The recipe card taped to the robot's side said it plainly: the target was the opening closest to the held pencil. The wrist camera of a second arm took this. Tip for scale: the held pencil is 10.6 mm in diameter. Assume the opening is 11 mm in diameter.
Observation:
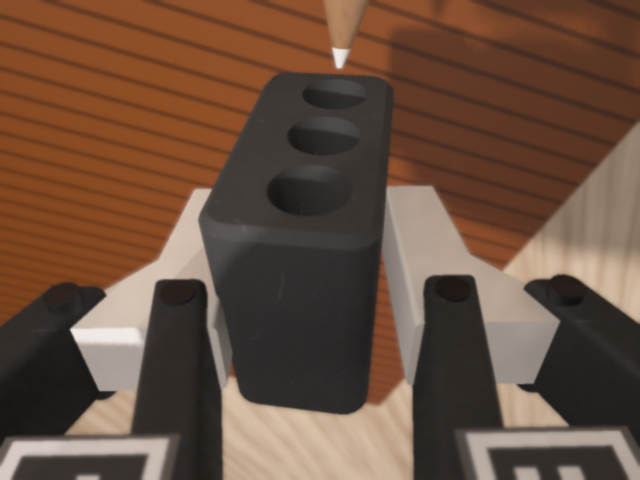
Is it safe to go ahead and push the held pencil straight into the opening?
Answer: No. Swing the held pencil's back end 5° left and 7° to the near side, pivoting on its leading end. Move the held pencil 0.1 cm left and 0.4 cm to the near side. Then push it straight in.
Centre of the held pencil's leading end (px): (339, 67)
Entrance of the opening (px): (335, 93)
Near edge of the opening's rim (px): (334, 109)
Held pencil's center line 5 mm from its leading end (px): (342, 36)
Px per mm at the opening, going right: 6.0
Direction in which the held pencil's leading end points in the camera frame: [-0.07, 0.81, 0.58]
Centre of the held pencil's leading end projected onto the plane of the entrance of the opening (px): (339, 82)
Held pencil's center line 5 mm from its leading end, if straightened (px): (339, 37)
